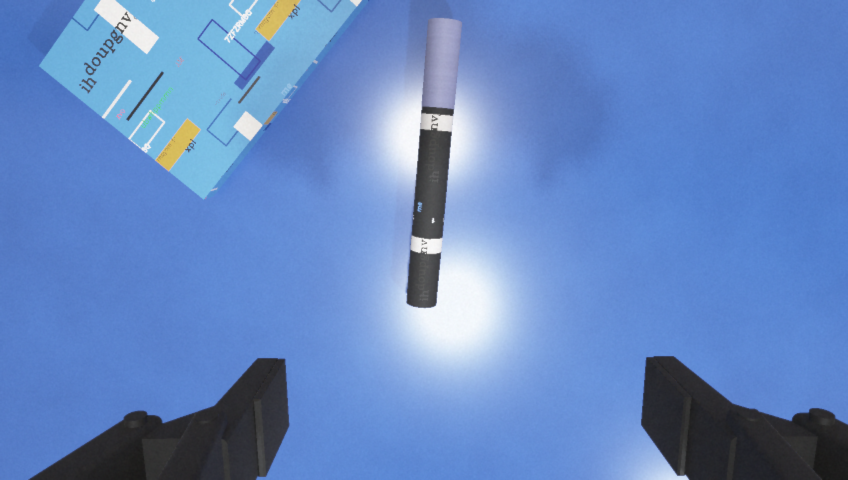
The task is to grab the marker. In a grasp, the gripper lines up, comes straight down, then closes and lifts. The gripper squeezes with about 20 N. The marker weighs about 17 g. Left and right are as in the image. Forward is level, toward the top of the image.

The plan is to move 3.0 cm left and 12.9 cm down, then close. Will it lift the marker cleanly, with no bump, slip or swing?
No

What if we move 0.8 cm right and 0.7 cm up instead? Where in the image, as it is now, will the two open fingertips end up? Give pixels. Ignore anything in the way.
(312, 404) and (683, 403)

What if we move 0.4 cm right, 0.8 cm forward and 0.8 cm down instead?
(308, 354) and (650, 353)
